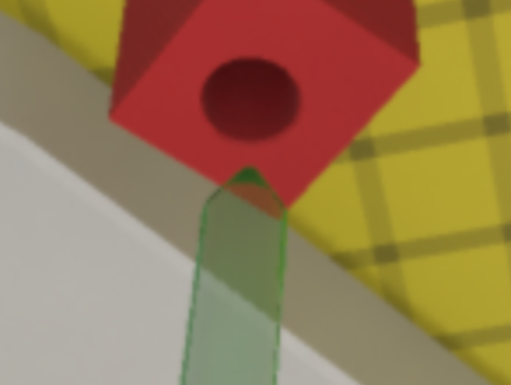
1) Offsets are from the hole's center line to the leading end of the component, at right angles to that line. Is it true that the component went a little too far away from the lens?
Yes
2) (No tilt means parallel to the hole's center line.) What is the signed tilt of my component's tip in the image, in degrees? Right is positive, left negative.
2°
